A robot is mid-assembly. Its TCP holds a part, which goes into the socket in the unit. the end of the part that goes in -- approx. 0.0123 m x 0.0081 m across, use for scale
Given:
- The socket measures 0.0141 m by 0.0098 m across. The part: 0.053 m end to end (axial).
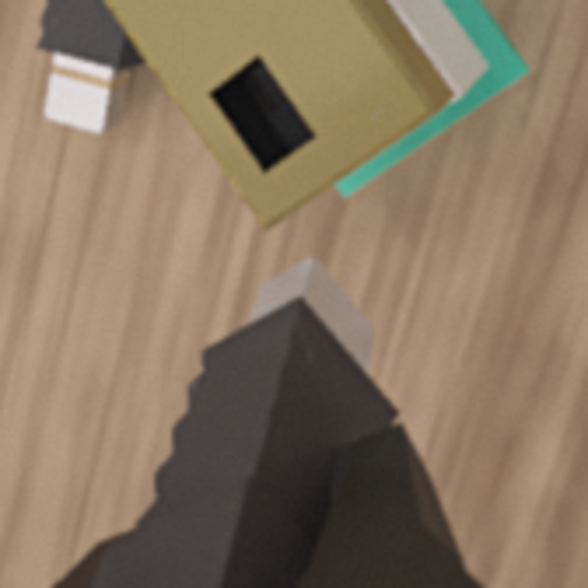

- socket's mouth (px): (261, 114)
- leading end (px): (318, 305)
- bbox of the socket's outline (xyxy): [207, 53, 317, 174]
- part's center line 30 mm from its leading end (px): (272, 499)
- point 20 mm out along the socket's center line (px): (206, 144)
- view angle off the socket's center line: 22 degrees
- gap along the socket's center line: 20 mm
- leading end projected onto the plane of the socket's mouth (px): (359, 253)

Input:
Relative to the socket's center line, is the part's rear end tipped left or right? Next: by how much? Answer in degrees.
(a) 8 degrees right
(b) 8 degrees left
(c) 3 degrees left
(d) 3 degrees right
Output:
a

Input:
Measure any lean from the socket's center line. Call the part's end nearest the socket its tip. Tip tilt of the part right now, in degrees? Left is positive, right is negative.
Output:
+8°

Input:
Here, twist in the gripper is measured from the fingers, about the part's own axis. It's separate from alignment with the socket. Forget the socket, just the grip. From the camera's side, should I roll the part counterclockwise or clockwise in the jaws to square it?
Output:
clockwise

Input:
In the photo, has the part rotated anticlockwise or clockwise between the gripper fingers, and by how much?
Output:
It has rotated 11° anticlockwise between the fingers.

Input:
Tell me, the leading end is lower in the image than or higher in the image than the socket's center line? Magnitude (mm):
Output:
lower, 19 mm

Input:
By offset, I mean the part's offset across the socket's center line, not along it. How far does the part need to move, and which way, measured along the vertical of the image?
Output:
19 mm toward the top

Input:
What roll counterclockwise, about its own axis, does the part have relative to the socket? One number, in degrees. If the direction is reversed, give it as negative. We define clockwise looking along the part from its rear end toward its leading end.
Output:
-3

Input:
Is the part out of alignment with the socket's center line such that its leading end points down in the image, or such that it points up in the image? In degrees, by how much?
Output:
up, 15 degrees

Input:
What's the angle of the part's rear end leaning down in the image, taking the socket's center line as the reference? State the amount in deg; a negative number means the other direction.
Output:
15

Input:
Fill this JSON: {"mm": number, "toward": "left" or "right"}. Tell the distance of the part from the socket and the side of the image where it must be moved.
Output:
{"mm": 14, "toward": "left"}
